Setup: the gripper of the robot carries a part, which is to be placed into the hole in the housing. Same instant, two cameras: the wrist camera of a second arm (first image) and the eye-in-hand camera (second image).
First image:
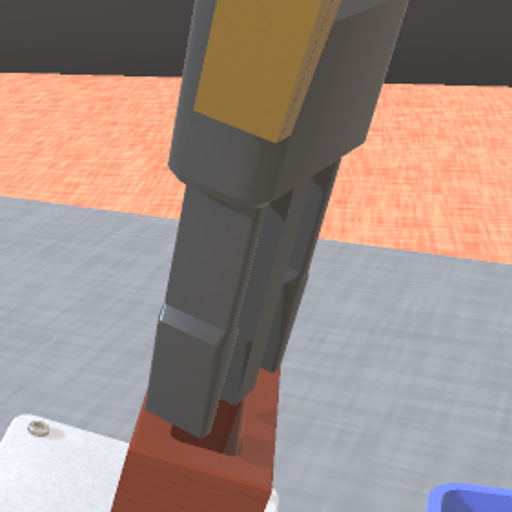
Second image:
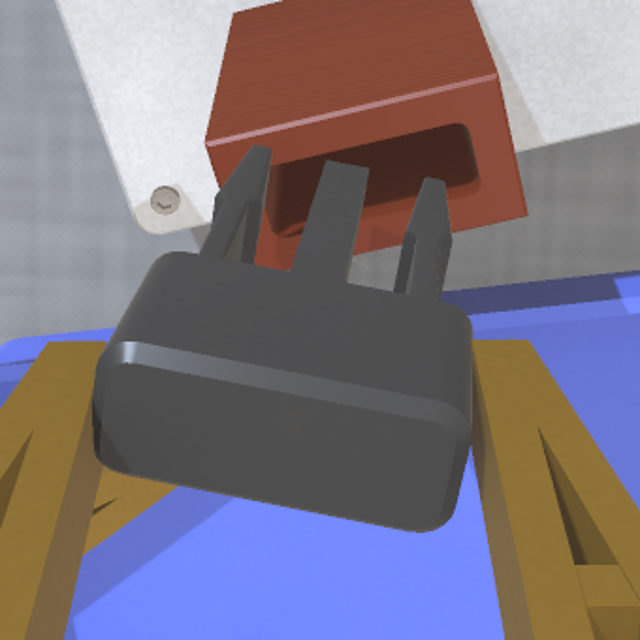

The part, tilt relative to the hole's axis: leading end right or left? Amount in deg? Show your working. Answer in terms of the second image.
Leading end at x=342, y=197
30 mm back along its center line: x=300, y=352
If it were straight, that would be at x=347, y=370
The difference has a component of 46.4 px left
At about 13.32 px/mm, that's 46.4 / 13.32 = 3.5 mm
Its tail end leans asin(3.5 / 30) = 7° that way, so its leading end points right
=> Right, 7 degrees
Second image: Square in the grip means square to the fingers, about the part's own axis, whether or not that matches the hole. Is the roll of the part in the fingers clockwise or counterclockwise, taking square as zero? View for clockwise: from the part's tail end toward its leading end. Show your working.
Across its leading end, its midline runs from x=246, y=179 to x=438, y=216
Square in the fingers, that would run from x=245, y=193 to x=440, y=202
So it's rolled about 9° clockwise
=> Clockwise
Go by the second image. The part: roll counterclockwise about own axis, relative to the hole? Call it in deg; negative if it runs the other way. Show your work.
Across its leading end, its midline runs from x=246, y=179 to x=438, y=216
Matched to the hole, that would run from x=249, y=215 to x=438, y=179
So it's rolled about 23° clockwise
=> -23
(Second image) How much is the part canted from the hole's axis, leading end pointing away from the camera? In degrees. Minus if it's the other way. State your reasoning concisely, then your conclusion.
If it were straight, the part would be seen about 26° from end-on
It's seen about 24° from end-on
Its tail end leans 26 - 24 = 2° towards the camera, so its leading end points away from the camera
=> 2
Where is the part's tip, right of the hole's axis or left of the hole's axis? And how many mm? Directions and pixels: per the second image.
Left, 2.7 mm
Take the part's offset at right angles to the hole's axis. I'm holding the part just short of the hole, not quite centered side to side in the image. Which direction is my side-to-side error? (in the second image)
Leftward.
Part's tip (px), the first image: x=215, y=386
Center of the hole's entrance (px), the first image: x=213, y=401
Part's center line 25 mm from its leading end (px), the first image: x=266, y=176
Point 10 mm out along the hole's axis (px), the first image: x=238, y=326
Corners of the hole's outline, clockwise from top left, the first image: x=190, y=352, x=251, y=369, x=240, y=459, x=168, y=438
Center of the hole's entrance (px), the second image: x=368, y=181
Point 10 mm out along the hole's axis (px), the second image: x=372, y=227
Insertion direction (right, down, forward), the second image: [-0.01, -0.41, 0.91]
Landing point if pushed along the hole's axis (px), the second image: x=341, y=183
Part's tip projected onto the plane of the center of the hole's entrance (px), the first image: x=207, y=411
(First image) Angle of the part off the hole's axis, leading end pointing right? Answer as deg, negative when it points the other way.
4
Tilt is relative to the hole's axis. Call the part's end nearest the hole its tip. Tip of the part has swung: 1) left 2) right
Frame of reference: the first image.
2
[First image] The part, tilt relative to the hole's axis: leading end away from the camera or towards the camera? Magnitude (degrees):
Away, 6 degrees
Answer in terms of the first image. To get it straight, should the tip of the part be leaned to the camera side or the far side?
Lean it 6° to the camera side.
